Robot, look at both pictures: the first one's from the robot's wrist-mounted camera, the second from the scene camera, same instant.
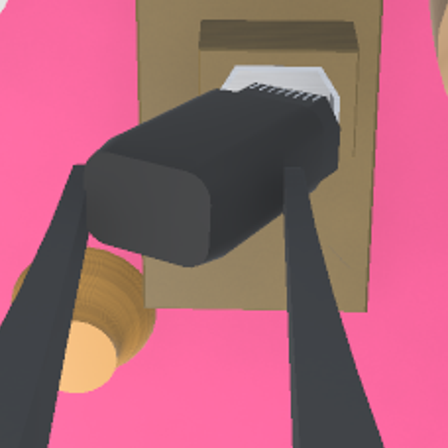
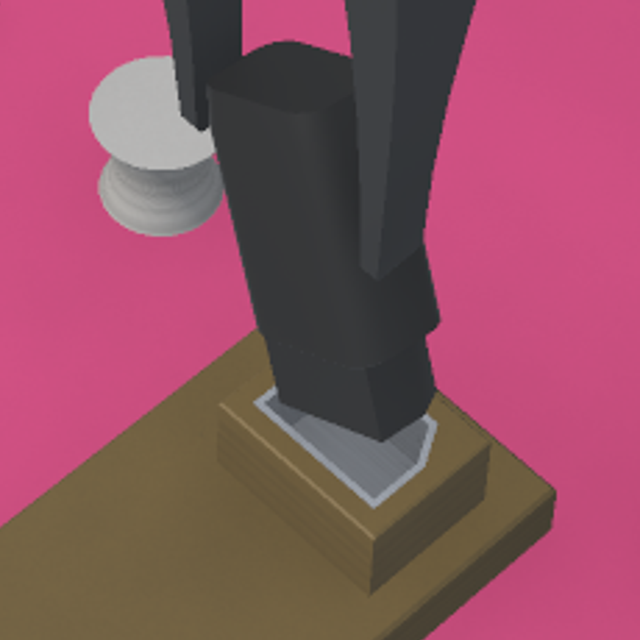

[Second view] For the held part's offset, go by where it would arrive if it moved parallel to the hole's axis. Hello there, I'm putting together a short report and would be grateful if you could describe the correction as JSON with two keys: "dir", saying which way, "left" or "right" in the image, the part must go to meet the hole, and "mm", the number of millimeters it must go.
{"dir": "left", "mm": 1.4}
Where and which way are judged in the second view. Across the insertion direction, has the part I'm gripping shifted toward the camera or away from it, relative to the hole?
It has shifted toward the camera.
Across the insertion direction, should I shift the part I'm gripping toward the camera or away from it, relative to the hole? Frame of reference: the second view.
I should shift it away from the camera.
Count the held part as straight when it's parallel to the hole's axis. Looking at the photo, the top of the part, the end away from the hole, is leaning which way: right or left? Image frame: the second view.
left
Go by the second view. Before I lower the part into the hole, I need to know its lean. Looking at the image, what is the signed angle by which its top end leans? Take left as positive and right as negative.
14.6°
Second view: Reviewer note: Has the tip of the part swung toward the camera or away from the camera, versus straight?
The tip has swung 25.5° toward the camera.
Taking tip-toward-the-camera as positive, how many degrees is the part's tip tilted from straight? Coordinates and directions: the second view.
25.5 degrees
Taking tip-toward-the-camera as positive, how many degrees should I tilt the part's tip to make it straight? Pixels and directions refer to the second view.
-25.5 degrees
